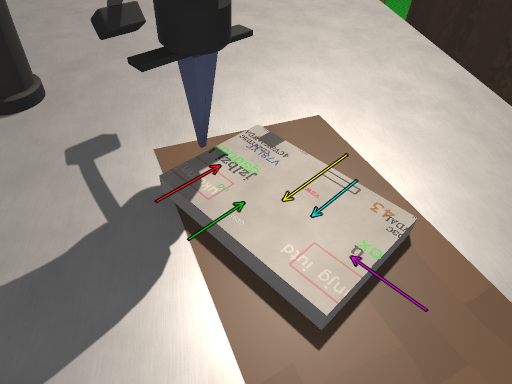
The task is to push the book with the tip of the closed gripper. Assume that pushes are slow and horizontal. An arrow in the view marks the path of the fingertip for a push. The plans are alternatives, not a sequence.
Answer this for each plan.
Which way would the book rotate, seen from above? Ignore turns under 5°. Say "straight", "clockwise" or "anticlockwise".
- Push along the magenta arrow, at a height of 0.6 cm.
straight
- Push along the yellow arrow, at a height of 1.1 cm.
straight
